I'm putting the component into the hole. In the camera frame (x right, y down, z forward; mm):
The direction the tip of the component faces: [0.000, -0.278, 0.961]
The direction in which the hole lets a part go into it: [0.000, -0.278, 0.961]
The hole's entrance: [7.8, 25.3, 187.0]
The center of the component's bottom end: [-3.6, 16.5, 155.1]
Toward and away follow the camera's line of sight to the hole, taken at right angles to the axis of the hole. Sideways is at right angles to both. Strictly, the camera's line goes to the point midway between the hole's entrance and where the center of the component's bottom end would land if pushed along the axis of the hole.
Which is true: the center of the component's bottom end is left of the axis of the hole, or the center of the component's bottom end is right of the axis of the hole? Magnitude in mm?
Left, 11 mm
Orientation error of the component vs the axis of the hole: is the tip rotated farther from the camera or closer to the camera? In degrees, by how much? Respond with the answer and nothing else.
0 deg
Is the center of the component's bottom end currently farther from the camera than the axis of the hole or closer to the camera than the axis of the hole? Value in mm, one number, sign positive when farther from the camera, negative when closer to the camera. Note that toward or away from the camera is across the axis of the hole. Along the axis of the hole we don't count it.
-18
